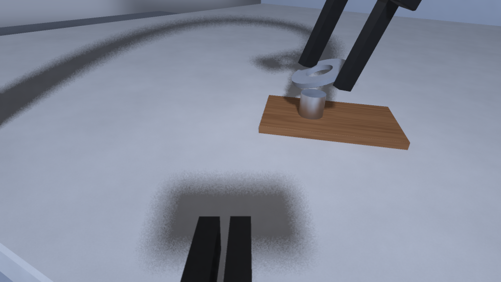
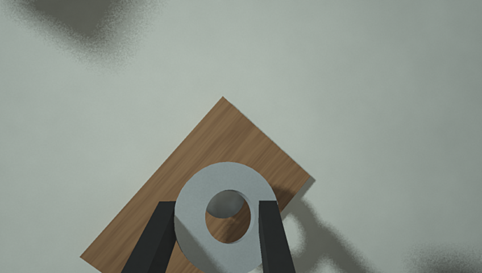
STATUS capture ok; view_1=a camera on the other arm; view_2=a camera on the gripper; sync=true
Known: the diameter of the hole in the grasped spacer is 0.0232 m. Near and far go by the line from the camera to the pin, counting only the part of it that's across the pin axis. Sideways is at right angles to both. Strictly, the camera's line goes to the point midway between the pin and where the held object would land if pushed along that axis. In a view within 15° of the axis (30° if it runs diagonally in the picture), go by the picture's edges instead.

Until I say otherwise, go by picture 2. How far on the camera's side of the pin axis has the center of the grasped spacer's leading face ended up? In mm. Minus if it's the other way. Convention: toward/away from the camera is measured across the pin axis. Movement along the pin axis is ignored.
-4

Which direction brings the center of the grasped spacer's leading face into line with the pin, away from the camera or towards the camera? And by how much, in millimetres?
Towards, 4 mm

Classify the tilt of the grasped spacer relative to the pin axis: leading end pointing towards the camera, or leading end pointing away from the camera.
Away

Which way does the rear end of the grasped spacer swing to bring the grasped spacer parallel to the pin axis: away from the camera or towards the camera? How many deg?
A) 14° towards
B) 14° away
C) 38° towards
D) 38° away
B

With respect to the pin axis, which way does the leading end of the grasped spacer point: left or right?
Left

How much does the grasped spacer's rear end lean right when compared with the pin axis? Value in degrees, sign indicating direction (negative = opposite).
16
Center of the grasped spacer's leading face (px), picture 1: (320, 75)
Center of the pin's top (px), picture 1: (313, 93)
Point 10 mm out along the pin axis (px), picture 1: (315, 82)
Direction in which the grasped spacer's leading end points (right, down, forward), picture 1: [0.32, 0.82, 0.48]
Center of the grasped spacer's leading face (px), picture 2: (227, 216)
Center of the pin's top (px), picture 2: (223, 197)
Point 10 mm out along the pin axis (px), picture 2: (225, 202)
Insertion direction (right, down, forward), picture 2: [-0.17, -0.03, 0.98]
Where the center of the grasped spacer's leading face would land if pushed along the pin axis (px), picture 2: (224, 206)
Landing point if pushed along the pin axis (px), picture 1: (317, 92)

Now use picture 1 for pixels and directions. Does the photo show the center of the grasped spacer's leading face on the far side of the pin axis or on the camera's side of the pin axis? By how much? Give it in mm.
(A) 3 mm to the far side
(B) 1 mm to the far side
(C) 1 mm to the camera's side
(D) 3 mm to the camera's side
A
